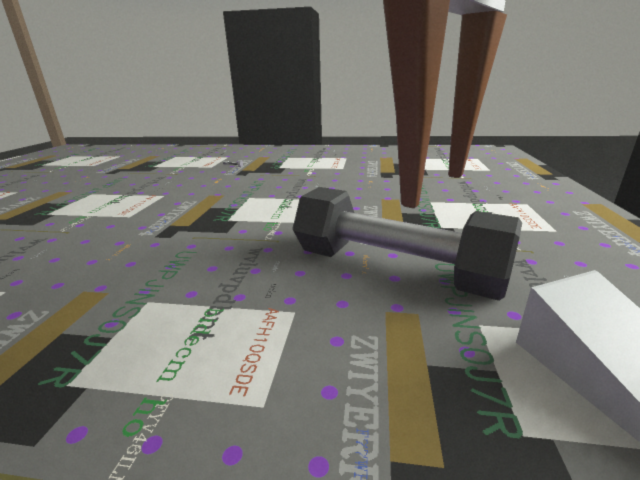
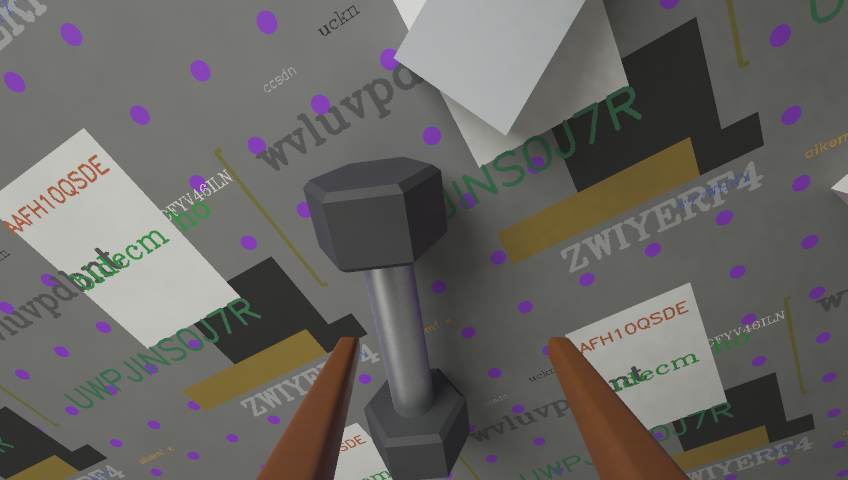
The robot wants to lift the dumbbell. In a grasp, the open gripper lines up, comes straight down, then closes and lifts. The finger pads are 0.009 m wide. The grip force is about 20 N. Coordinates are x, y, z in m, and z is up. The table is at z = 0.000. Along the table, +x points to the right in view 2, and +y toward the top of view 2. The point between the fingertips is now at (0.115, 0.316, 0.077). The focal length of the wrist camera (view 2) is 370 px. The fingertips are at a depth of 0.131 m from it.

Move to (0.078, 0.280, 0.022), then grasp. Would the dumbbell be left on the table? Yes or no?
No
